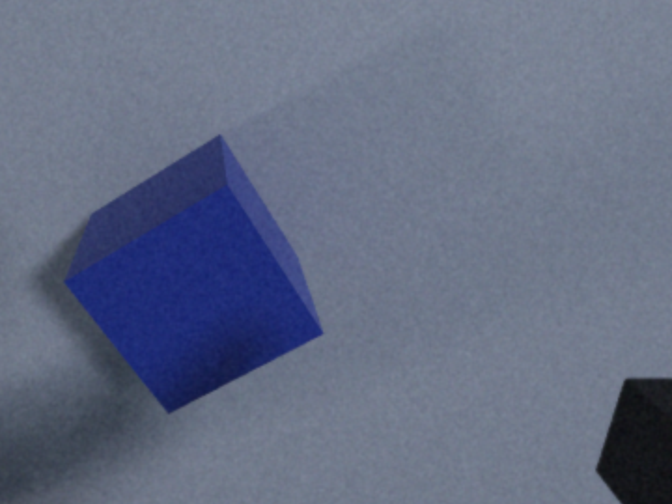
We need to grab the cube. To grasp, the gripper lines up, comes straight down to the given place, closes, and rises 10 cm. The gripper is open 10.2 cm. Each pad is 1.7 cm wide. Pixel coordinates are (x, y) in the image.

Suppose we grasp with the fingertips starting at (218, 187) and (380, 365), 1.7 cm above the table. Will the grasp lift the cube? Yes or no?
No
